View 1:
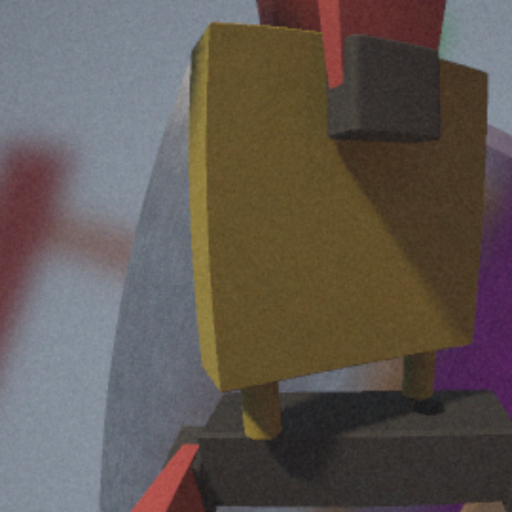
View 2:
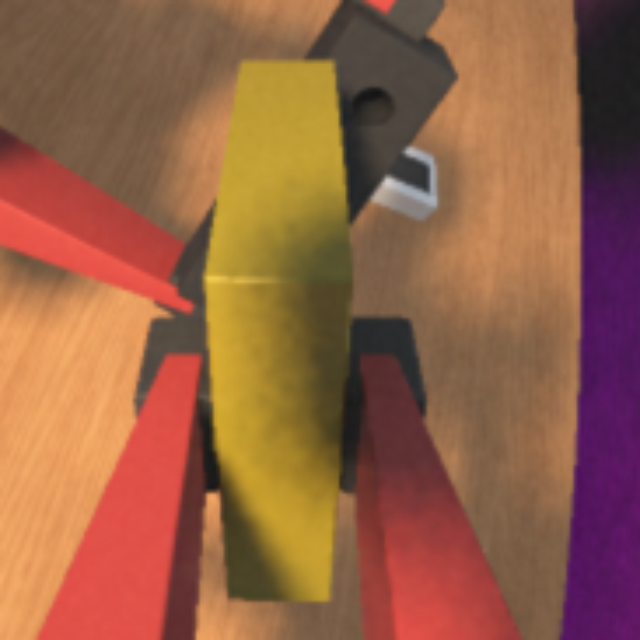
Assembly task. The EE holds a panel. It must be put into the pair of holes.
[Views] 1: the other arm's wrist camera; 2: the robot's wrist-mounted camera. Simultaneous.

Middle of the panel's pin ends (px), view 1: (346, 412)
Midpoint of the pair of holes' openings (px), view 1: (346, 407)
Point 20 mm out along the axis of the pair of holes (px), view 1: (345, 331)
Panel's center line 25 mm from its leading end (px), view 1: (346, 308)
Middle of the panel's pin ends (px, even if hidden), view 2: (287, 175)
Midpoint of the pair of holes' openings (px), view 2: (319, 186)
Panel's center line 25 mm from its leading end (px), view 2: (285, 241)
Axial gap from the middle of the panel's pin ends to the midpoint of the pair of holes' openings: 0.0026 m
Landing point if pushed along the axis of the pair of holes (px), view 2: (287, 170)
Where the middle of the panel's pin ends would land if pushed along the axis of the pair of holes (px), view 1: (346, 421)

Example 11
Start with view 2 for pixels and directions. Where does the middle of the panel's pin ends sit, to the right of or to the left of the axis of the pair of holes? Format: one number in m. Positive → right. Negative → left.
-0.0066

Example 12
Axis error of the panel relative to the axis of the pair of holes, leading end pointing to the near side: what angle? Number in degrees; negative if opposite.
1

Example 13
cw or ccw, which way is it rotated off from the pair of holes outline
ccw

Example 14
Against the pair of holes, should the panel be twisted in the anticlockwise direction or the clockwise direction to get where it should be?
clockwise

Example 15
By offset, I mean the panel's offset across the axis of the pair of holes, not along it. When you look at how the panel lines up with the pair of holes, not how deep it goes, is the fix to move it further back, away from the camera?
Yes

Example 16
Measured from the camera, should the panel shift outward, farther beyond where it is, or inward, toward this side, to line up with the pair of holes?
Outward
